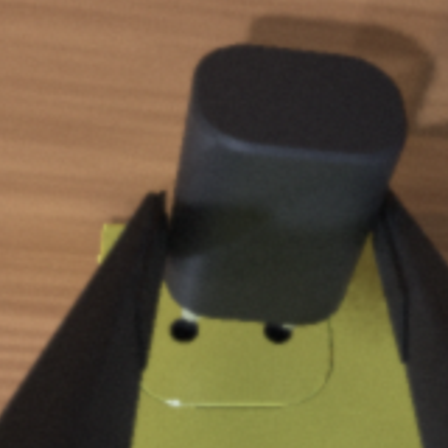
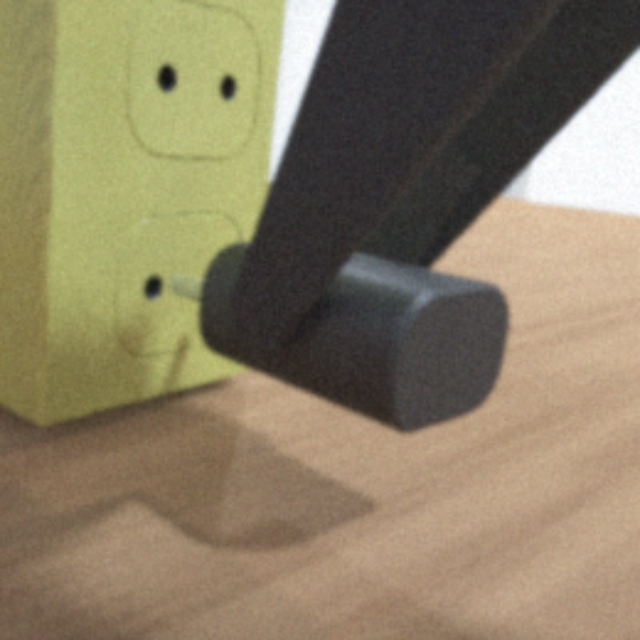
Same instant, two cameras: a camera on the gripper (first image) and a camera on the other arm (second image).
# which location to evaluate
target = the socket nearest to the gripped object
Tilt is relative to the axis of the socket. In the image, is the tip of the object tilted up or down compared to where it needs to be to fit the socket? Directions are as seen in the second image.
up

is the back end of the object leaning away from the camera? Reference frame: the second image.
no

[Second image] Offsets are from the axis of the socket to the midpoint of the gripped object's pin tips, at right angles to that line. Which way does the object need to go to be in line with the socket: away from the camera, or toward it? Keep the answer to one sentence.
It needs to go away from the camera.

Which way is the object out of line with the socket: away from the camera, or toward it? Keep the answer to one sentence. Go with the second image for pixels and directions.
It is out of line toward the camera.

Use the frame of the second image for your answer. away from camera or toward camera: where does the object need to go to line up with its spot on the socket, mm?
away from camera, 2.2 mm

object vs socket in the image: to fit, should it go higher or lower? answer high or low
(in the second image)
low
